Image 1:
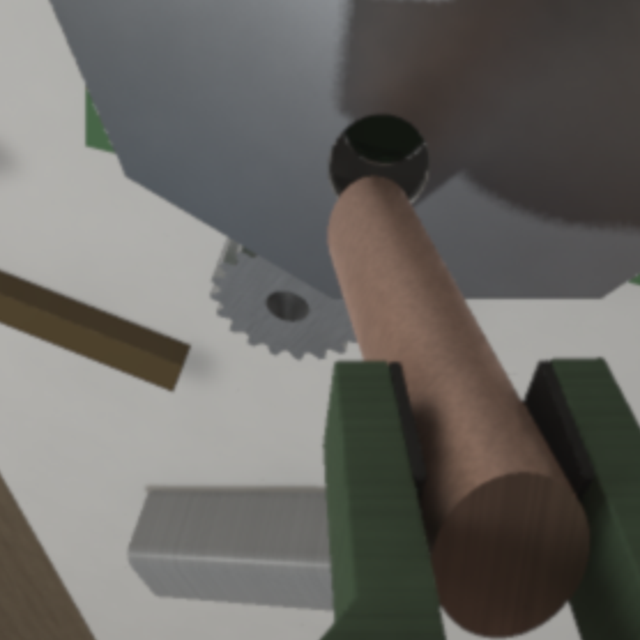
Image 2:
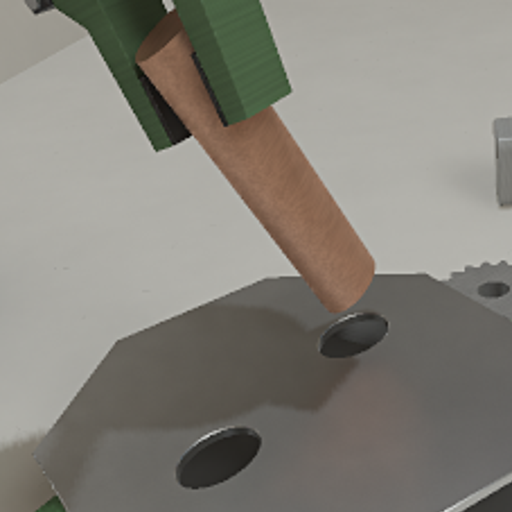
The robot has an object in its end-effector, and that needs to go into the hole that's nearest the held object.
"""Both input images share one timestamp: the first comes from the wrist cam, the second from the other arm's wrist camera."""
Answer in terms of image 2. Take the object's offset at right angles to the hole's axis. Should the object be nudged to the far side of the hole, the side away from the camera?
No
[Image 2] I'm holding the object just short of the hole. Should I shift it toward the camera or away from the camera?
I should shift it toward the camera.
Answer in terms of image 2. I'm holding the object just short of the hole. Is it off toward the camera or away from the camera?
It's off away from the camera.
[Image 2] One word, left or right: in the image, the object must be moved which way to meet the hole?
left
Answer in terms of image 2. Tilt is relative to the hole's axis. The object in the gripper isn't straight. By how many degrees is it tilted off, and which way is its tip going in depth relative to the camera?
6°, tip away from the camera
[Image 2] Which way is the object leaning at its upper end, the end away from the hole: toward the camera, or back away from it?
Toward the camera
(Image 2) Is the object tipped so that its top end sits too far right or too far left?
left
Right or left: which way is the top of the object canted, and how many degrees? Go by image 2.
Left, 23 degrees
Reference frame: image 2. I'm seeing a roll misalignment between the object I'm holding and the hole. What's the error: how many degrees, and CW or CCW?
9° CCW
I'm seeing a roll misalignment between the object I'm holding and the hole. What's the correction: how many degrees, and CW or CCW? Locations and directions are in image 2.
9° CW
